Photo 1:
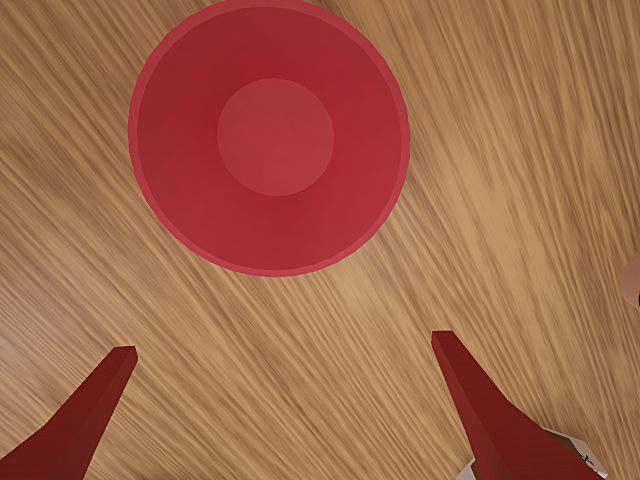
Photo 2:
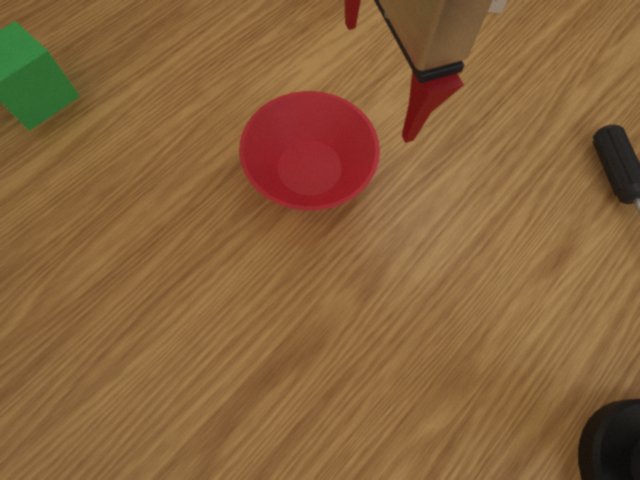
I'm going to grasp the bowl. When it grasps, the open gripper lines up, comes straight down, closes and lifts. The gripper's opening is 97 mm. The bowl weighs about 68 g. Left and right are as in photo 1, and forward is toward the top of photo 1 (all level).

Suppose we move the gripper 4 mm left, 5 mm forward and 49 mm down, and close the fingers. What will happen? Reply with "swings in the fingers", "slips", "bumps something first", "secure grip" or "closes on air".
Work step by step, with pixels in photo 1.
Open fingertips: [166, 268] and [392, 258]
Their height above the table: 37 mm
Way in: clear.
Between the pads: nothing. They close 4 mm short of it.
Answer: closes on air

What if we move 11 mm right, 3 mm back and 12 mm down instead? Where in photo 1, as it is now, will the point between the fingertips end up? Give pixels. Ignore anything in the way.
[317, 329]

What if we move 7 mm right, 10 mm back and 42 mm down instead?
[306, 301]
